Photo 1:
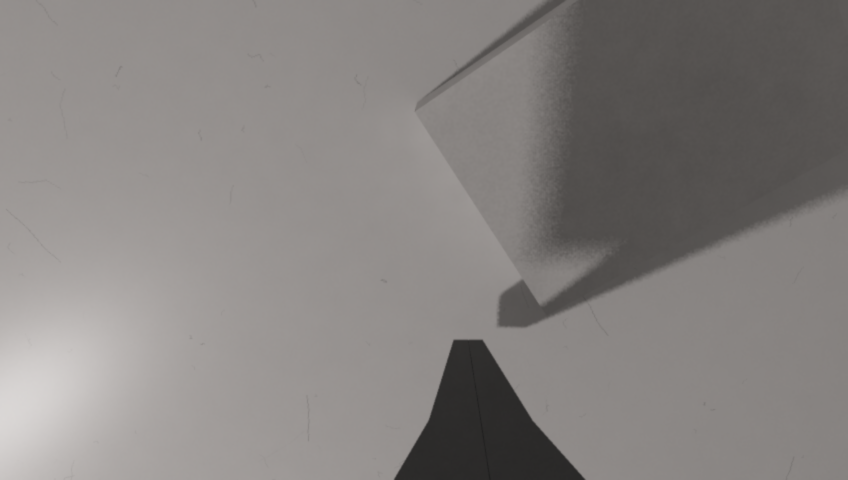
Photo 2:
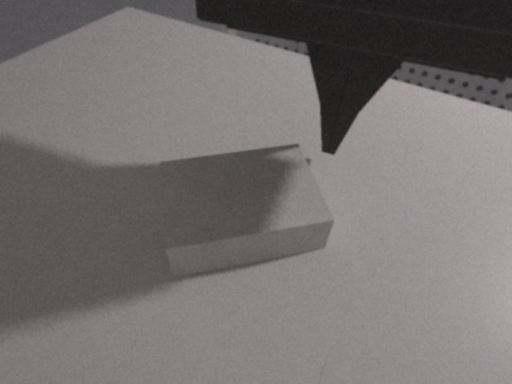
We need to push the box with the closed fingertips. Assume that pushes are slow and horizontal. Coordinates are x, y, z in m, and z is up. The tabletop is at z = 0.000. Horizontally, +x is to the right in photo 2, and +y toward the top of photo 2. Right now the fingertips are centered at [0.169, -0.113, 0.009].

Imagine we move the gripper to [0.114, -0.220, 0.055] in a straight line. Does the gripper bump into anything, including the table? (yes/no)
yes
